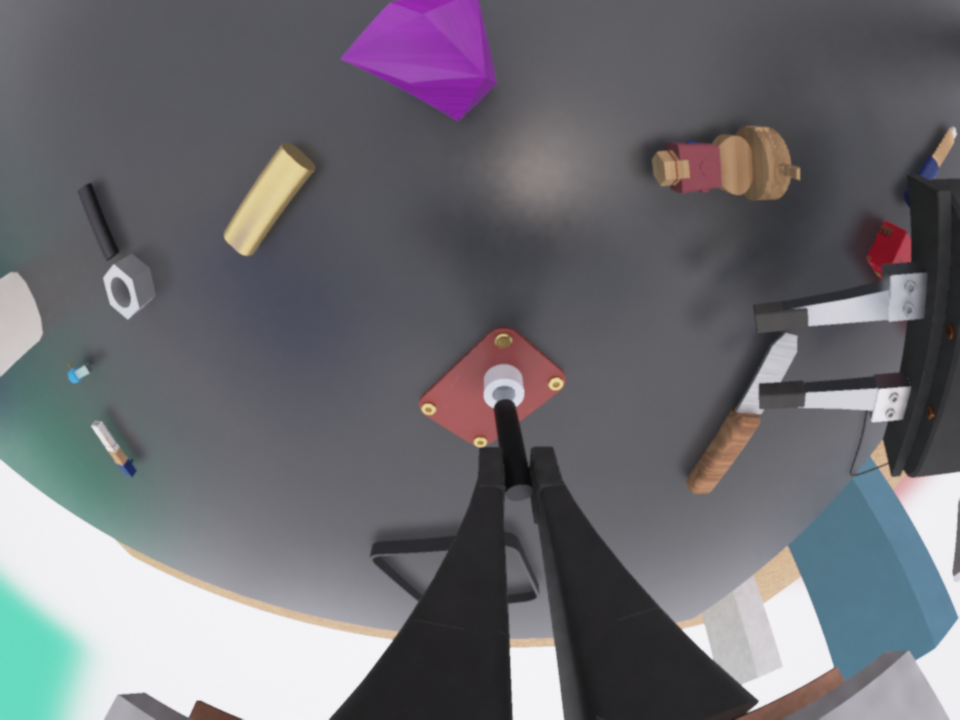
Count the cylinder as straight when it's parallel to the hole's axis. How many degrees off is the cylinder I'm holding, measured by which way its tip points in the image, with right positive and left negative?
-5°
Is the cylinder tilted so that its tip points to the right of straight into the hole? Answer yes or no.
no
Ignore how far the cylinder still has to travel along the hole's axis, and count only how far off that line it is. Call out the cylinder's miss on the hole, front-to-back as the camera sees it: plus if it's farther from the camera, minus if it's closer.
+2.0 mm
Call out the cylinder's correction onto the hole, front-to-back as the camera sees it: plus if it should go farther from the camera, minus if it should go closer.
-2.0 mm
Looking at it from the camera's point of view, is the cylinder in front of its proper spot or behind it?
behind
